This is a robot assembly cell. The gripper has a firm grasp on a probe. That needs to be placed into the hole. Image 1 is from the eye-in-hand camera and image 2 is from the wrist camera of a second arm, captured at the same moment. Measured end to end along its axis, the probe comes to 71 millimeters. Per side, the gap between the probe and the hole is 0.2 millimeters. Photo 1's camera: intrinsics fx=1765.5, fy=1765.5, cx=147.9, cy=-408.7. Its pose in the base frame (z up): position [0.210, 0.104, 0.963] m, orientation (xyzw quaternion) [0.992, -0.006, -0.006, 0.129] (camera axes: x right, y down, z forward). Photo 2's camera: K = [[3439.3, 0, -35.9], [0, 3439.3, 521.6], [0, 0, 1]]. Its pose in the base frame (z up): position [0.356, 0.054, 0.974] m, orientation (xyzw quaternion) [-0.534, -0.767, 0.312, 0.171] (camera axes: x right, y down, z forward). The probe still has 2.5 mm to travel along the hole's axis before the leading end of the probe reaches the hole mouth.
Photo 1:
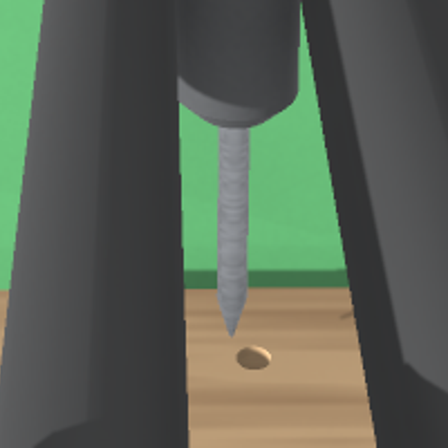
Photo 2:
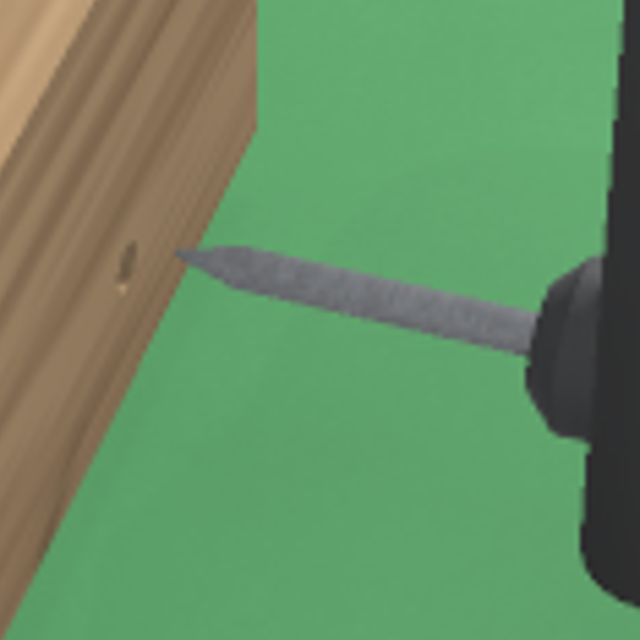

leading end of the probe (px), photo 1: (231, 335)
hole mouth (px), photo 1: (253, 358)
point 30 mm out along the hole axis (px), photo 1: (253, 56)
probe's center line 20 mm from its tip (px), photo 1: (234, 136)
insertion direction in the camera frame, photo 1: [0.01, 0.97, 0.25]
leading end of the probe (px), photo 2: (176, 252)
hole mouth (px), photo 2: (127, 267)
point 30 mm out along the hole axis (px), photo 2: (611, 377)
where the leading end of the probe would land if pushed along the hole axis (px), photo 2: (138, 244)
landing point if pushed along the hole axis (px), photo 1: (231, 358)

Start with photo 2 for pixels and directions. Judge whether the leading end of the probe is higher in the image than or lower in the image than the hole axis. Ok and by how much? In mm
1.5 mm higher

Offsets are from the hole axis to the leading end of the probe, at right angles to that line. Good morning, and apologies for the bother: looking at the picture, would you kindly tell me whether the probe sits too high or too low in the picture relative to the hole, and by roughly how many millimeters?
Too high, by 1.5 mm

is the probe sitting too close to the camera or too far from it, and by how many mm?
too far from the camera, 1.3 mm

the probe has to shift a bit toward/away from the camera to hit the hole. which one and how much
toward, 1.3 mm

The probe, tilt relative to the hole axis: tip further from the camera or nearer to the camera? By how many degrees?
1 degree further

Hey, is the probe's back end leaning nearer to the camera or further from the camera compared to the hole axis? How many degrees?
1 degree nearer

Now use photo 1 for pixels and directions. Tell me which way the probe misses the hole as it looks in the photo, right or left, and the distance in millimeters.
Left, 2.0 millimeters

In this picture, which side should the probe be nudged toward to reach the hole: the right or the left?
It should be nudged toward the right.

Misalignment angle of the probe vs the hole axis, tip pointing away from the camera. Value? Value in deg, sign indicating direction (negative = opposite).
0

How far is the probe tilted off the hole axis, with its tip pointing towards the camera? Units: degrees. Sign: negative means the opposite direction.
0
